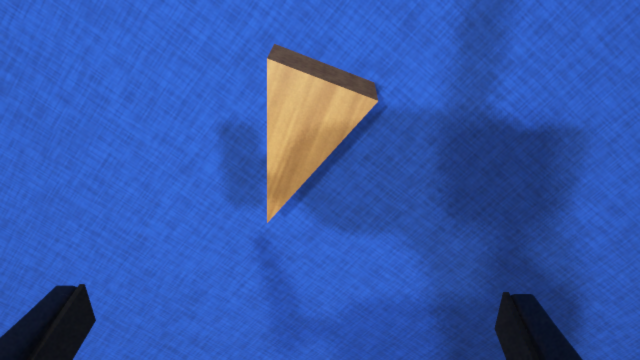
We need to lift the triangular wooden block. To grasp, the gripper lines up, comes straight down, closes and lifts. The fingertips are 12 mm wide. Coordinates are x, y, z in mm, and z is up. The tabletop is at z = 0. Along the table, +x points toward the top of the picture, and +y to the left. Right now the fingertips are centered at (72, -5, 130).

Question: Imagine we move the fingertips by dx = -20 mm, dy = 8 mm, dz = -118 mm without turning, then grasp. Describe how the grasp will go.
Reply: It's held firmly, and lifts cleanly.

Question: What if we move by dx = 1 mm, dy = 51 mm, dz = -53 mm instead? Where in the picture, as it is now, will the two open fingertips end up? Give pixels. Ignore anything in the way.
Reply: (13, 190) and (303, 193)

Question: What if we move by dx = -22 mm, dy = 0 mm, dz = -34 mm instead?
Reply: (151, 280) and (456, 286)

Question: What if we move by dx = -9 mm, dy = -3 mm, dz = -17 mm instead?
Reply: (135, 284) and (487, 290)

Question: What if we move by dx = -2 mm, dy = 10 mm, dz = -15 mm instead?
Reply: (83, 268) and (445, 274)

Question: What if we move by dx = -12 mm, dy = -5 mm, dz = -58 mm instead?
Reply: (180, 218) and (458, 222)

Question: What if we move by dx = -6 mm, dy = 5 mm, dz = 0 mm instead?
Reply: (75, 318) and (472, 326)

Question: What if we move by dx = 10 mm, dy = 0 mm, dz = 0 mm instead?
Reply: (81, 270) and (505, 278)

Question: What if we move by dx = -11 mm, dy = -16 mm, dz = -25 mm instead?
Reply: (184, 272) and (520, 278)
